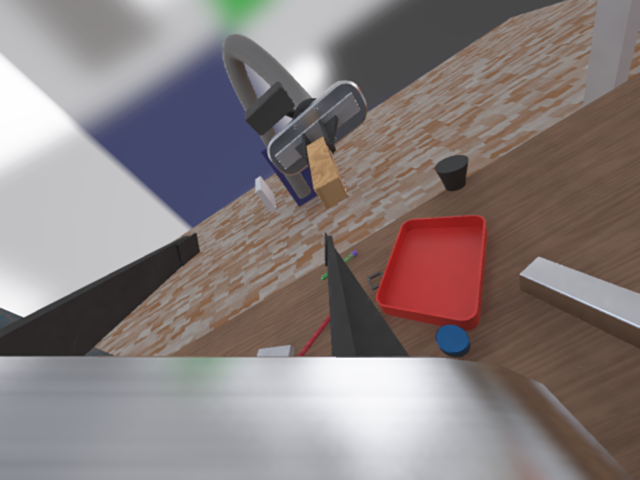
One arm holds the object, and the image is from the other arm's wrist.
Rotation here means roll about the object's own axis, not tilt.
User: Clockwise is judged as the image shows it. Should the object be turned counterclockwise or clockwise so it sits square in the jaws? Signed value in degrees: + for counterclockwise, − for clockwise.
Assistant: 7

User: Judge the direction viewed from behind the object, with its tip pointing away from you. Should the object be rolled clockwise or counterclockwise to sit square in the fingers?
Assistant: Clockwise

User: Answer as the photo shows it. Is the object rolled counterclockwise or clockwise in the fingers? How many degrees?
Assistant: Clockwise, 7°
